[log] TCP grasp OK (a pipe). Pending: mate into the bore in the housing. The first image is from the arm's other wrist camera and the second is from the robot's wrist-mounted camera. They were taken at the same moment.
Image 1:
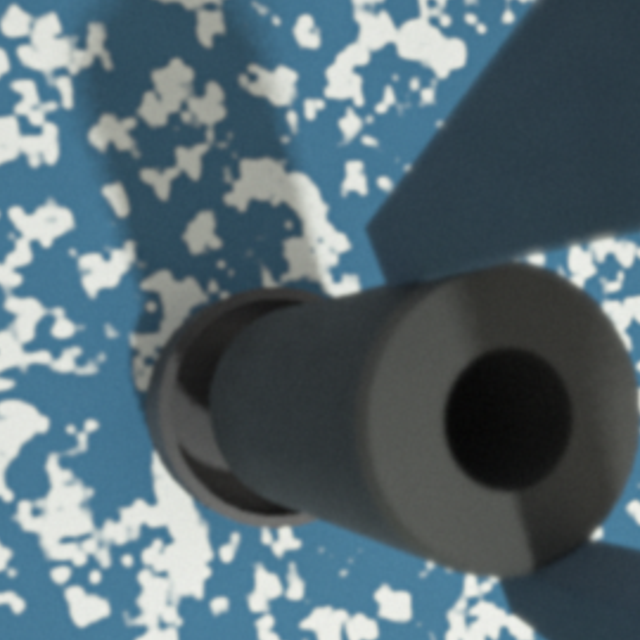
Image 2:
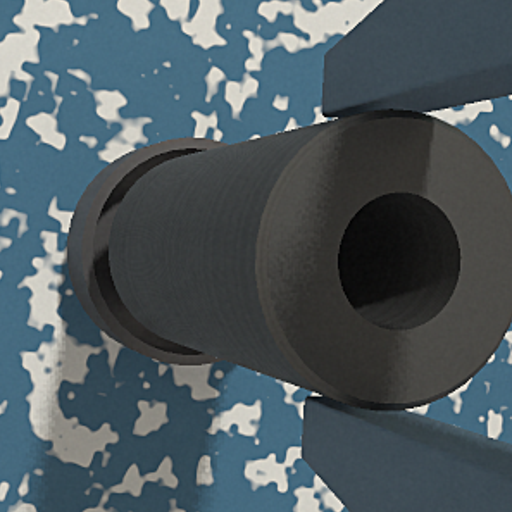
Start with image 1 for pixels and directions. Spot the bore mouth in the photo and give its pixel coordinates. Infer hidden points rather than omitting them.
(279,408)
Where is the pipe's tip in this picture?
(308,406)
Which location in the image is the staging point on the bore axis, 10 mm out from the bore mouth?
(294,409)
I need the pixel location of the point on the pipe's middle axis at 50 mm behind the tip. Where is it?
(417,414)
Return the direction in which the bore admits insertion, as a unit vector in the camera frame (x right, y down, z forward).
[-0.31, -0.04, 0.95]
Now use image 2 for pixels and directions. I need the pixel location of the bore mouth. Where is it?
(194,252)
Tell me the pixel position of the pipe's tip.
(201,250)
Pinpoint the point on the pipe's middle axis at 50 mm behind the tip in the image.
(310,256)
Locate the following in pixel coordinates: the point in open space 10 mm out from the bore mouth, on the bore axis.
(209,253)
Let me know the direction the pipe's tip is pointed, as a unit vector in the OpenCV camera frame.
[-0.31, -0.05, 0.95]
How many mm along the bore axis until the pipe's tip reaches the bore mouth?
11.4 mm
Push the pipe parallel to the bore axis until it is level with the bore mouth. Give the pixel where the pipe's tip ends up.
(184,249)
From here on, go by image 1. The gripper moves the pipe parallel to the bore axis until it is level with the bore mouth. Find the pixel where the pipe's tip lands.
(290,405)
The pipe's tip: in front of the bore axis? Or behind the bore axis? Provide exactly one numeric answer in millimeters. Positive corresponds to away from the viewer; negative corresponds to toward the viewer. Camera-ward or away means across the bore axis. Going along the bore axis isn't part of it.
+2.1
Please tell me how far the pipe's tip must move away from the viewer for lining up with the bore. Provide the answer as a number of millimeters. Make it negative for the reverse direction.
-2.1
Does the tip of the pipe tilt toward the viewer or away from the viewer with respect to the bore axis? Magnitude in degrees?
0 degrees
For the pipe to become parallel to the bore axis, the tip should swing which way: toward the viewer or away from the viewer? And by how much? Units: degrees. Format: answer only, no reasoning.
0 degrees
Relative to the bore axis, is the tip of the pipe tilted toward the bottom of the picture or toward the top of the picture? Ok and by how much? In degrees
0 degrees
